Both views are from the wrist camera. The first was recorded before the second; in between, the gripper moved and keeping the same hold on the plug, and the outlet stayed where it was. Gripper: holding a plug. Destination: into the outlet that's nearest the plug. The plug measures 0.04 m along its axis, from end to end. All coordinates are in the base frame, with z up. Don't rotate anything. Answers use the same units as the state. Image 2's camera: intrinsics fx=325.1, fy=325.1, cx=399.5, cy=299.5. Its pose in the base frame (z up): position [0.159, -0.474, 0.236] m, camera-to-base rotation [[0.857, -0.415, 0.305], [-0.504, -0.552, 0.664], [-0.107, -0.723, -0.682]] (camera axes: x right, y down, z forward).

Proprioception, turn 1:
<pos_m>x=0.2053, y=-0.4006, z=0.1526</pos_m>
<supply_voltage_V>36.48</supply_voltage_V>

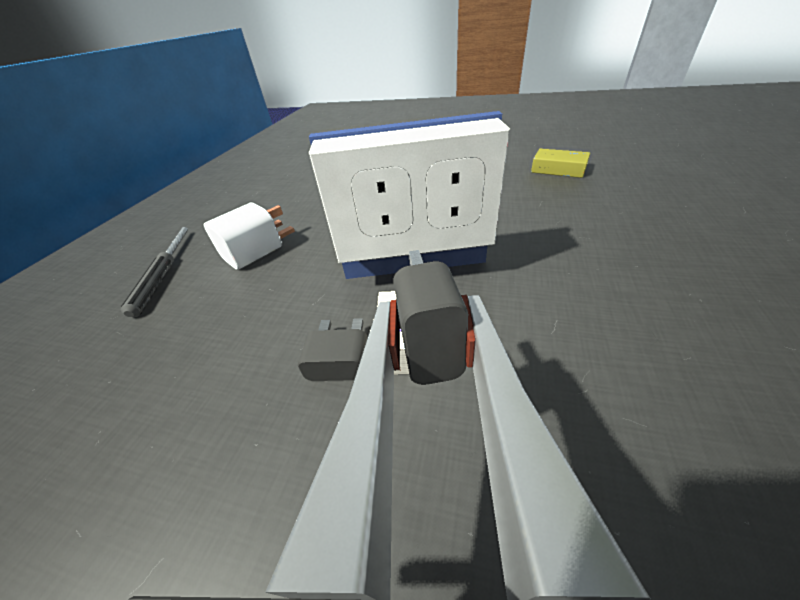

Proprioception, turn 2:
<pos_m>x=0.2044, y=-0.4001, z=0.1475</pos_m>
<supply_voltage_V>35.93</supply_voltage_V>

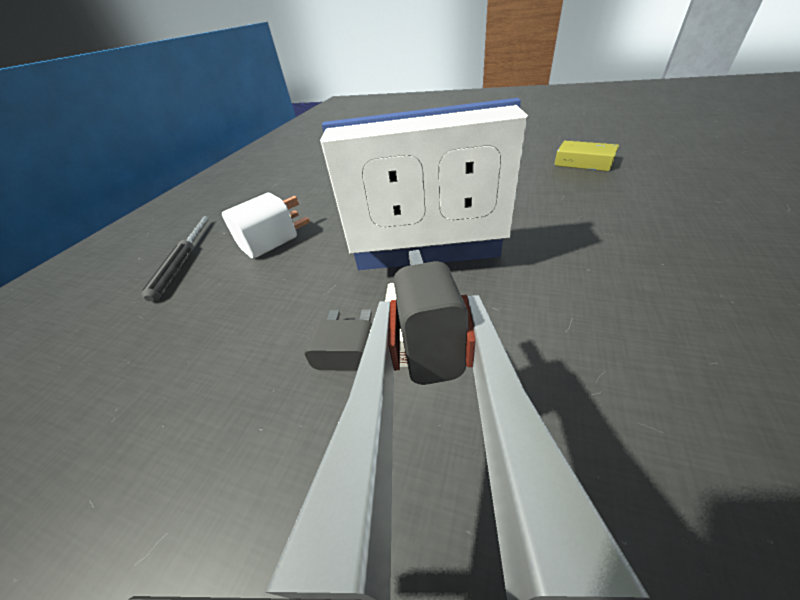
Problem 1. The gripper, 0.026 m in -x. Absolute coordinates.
x=0.1784, y=-0.4001, z=0.1475

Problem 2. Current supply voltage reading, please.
35.93 V

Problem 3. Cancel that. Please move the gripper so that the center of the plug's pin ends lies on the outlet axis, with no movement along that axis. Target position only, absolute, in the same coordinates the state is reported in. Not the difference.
x=0.1966, y=-0.3957, z=0.1468
